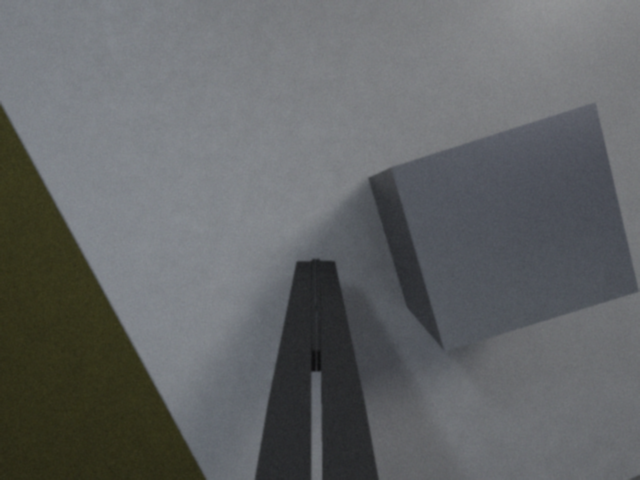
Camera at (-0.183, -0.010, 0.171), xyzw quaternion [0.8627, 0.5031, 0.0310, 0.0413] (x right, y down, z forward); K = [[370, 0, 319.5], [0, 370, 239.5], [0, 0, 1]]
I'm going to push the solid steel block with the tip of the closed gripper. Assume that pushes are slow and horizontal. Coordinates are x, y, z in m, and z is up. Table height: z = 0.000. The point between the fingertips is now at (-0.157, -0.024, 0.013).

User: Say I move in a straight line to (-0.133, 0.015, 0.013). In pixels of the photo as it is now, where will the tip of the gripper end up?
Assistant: (421, 274)

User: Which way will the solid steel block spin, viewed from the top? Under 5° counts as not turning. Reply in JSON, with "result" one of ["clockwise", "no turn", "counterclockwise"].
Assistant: {"result": "counterclockwise"}

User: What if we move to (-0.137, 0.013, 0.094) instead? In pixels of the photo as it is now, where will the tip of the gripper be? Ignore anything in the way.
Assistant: (509, 337)

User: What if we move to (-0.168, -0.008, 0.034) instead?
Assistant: (338, 234)

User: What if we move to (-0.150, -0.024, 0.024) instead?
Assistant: (324, 291)

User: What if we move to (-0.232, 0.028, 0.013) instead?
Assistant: (335, 51)
